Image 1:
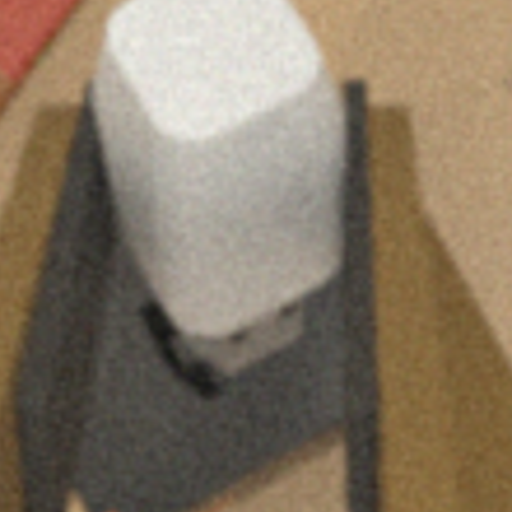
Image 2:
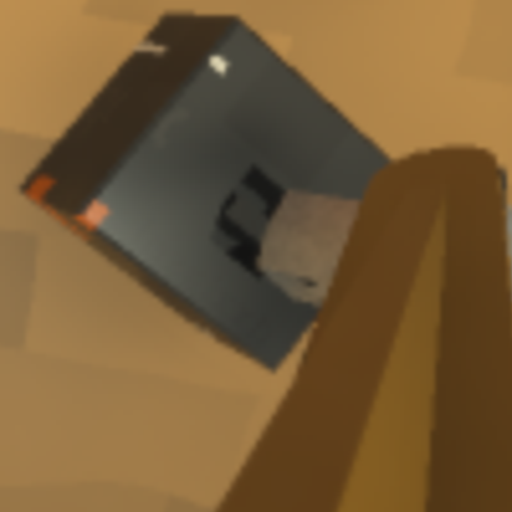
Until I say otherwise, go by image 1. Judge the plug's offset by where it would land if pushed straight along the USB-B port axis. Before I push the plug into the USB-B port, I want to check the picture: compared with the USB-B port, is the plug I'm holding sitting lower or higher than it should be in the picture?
higher

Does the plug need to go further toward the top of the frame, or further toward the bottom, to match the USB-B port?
Further toward the bottom

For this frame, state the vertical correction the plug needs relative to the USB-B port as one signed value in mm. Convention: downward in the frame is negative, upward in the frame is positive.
-1.1 mm

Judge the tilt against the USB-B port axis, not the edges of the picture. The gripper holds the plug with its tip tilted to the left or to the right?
The tip is tilted to the left.

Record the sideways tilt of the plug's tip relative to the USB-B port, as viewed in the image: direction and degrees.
Left, 9°

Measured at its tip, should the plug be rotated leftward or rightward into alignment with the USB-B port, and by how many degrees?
Rightward, 9°

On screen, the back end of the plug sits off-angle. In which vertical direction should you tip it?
Down

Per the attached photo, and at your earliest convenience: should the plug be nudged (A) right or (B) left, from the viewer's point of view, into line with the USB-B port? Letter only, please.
B

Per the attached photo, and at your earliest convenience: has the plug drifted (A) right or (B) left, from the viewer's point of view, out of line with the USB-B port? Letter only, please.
A

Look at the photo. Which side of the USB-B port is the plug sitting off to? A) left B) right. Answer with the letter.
B
